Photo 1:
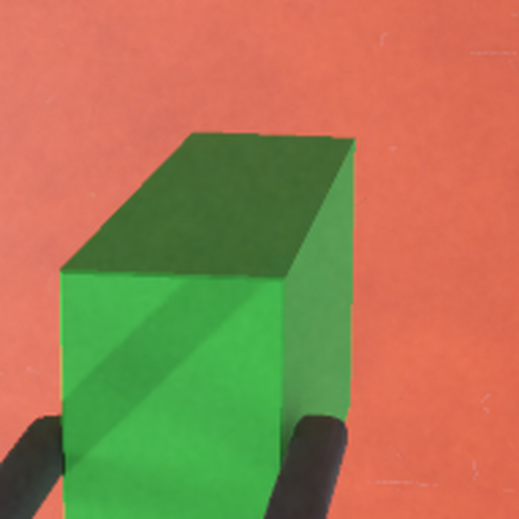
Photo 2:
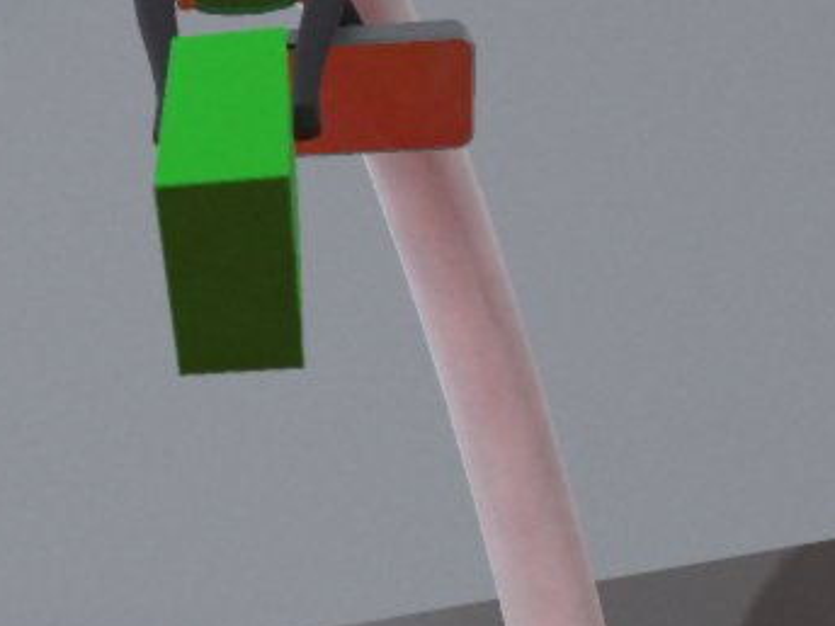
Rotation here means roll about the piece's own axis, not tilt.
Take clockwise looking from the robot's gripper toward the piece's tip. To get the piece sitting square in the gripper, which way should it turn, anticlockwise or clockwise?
anticlockwise
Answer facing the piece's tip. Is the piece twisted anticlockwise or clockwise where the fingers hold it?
anticlockwise
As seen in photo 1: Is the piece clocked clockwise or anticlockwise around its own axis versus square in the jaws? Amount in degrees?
clockwise, 2 degrees
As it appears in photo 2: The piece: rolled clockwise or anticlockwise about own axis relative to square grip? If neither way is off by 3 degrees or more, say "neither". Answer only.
neither
